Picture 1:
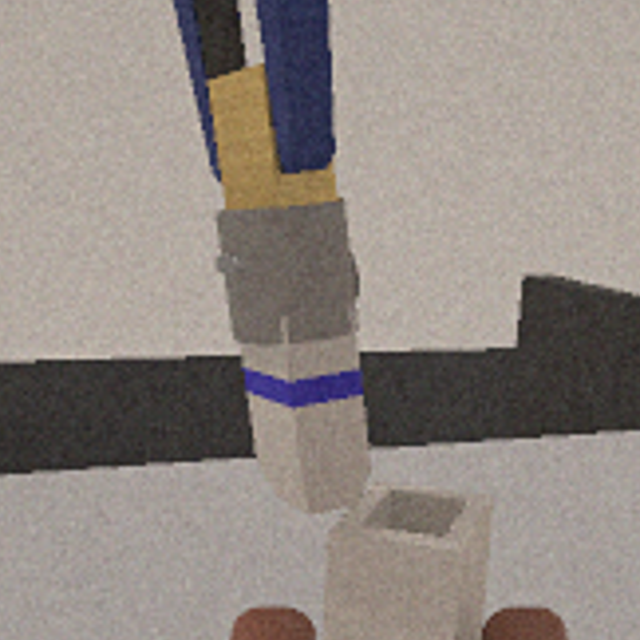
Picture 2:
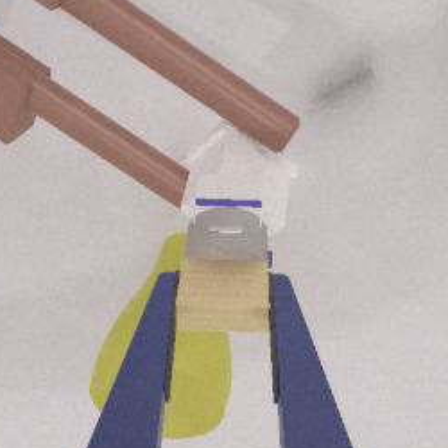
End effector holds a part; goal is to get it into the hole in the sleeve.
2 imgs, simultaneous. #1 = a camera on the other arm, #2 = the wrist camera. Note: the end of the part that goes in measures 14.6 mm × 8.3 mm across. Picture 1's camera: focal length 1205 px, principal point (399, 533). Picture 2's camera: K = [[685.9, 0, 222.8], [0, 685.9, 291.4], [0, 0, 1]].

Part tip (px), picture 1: (316, 500)
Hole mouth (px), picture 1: (415, 510)
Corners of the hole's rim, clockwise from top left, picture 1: (391, 488), (468, 497), (442, 536), (357, 524)
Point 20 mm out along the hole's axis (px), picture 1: (426, 348)
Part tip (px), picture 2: (230, 185)
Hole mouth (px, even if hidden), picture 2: (231, 220)
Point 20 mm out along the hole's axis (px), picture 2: (221, 276)
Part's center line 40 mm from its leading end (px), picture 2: (223, 293)
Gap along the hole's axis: 2.5 mm
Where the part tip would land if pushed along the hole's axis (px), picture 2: (231, 178)
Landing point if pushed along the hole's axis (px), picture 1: (315, 521)

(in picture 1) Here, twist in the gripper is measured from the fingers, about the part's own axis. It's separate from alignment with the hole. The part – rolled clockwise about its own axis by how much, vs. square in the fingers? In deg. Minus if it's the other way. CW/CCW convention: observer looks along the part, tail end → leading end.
0

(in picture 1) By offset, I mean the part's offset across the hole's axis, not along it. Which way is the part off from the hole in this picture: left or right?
left

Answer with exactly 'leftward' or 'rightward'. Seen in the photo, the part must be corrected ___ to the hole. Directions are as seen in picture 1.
rightward

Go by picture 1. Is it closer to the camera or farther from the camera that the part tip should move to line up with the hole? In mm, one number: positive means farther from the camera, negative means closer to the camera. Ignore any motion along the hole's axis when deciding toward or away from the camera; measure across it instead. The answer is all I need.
+6.1

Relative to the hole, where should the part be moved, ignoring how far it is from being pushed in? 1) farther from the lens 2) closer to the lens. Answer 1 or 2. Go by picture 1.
1

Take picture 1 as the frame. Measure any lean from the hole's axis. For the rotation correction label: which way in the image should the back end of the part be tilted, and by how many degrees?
Right, 9°

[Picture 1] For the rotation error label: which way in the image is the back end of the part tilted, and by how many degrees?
Left, 9°

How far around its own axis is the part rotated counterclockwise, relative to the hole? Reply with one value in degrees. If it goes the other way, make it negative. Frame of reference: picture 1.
+40

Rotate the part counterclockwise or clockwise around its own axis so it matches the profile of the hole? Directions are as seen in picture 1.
Clockwise

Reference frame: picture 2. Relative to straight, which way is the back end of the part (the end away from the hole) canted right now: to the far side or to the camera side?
Camera side

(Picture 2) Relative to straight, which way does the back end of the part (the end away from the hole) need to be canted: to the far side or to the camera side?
Far side
